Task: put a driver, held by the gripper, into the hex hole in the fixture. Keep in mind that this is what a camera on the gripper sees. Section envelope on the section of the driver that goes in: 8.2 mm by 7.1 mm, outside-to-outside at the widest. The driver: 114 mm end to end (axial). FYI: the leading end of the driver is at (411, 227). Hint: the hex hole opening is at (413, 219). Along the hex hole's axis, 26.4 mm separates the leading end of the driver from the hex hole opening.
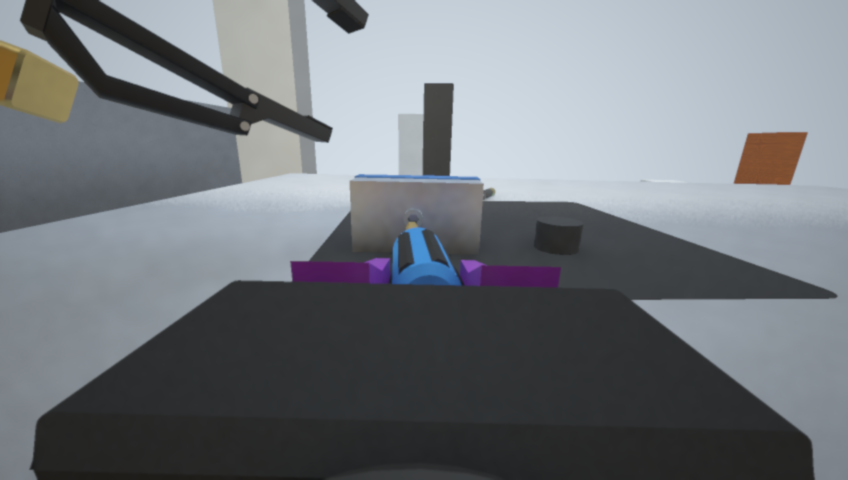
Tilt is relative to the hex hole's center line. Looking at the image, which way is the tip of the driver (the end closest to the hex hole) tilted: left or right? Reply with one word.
left

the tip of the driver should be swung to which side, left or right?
right

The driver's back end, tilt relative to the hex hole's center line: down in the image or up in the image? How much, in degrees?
up, 2.1°

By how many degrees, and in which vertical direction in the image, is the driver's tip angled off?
2.1° down

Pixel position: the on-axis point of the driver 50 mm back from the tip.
(416, 247)

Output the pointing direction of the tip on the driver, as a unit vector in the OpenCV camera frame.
[-0.08, -0.25, 0.97]

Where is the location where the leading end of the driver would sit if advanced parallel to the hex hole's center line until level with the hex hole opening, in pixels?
(413, 218)
